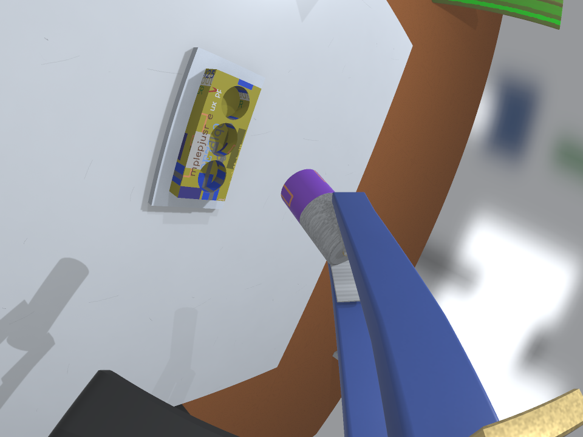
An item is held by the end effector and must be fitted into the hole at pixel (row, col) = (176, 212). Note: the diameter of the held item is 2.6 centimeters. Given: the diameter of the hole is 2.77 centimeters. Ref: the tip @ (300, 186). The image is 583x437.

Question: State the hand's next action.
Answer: Tilt the item's rear end 20° up in the image and 4° away from the camera, pivoting on its tip. Move the item 20.8 mm down in the image and 12.1 mm away from the camera. Then guide it straight in.
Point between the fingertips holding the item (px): (344, 226)
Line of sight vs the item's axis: 51°
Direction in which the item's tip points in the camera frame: [-0.49, -0.67, 0.56]
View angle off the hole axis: 39°
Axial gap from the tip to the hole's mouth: 92.1 mm
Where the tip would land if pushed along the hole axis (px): (213, 147)
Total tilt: 21°
